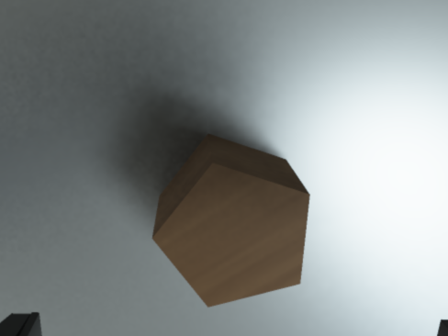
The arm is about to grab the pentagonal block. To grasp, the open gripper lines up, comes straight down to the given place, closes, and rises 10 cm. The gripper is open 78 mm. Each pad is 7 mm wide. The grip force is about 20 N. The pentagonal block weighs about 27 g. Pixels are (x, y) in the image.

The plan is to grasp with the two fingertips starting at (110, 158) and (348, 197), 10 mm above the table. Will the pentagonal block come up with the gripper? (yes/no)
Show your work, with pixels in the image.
Way in: clear.
The fingers overlap it by 22 mm from their tips.
Width at the pads: 35 mm
Once gripped, the pads press on it about 20° from head-on.
Weight: about 27 g
Center of mass: (231, 216), 11 mm horizontally from the middle of where it's gripped
The pads can hold that.
Answer: yes
